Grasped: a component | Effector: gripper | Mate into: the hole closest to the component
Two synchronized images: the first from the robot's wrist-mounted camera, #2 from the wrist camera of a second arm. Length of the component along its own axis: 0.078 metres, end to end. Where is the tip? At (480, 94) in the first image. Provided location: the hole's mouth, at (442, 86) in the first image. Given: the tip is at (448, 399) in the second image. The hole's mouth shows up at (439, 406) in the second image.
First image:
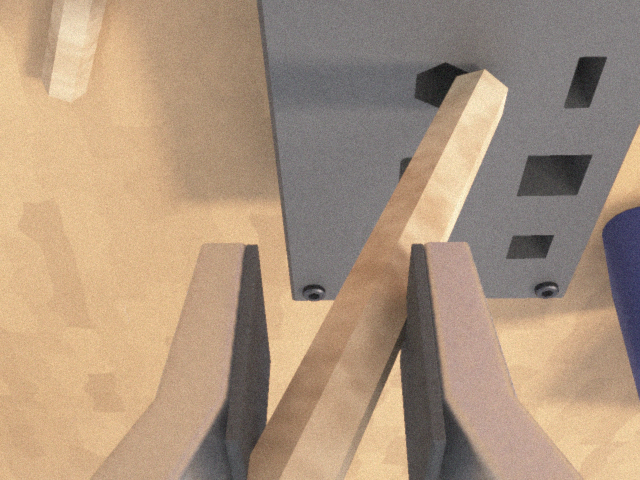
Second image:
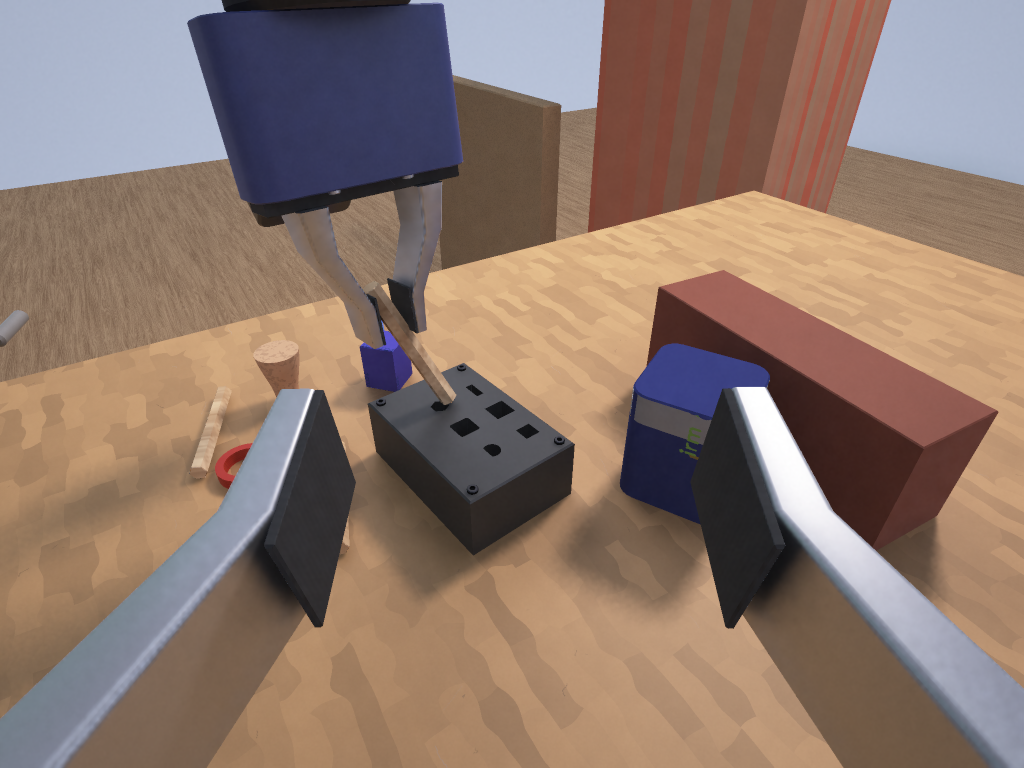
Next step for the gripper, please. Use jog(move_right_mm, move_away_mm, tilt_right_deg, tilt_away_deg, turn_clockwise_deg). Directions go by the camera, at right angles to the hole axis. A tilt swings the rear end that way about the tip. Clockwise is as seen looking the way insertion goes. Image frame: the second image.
jog(-5.1, -3.0, 25, 2, -1)
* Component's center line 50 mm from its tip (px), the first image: (375, 308)
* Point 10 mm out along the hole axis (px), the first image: (448, 130)
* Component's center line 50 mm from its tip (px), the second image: (400, 331)
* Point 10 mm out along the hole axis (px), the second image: (438, 391)
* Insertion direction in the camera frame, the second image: [0.00, 0.82, 0.58]
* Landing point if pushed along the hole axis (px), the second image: (449, 401)
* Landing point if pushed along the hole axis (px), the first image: (478, 85)
